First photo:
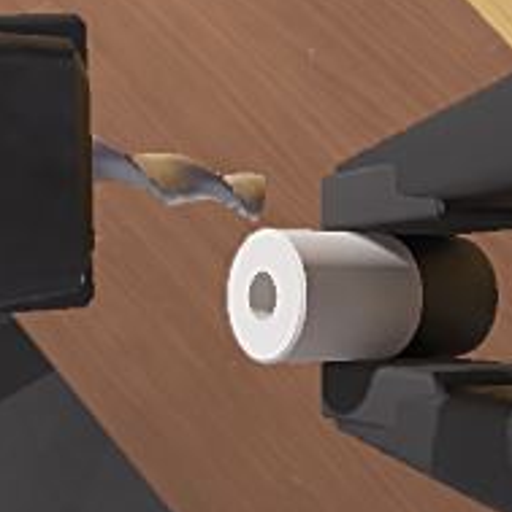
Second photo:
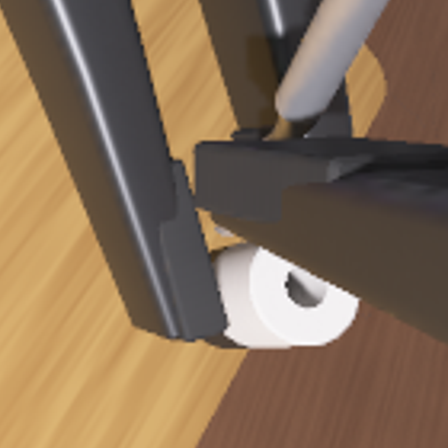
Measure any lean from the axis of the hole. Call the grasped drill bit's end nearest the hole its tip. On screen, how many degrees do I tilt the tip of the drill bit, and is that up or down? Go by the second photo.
16°, up
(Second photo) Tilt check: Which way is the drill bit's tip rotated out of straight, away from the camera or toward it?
The tip is rotated 6° away from the camera.
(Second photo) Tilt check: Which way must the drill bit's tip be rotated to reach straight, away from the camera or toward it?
The tip must be rotated 6° toward the camera.
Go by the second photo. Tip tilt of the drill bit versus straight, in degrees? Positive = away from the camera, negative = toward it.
+6°
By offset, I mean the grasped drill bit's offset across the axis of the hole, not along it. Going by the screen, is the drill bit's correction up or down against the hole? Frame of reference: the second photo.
The correction is down on the screen.
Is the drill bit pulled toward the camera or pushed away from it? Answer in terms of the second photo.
pulled
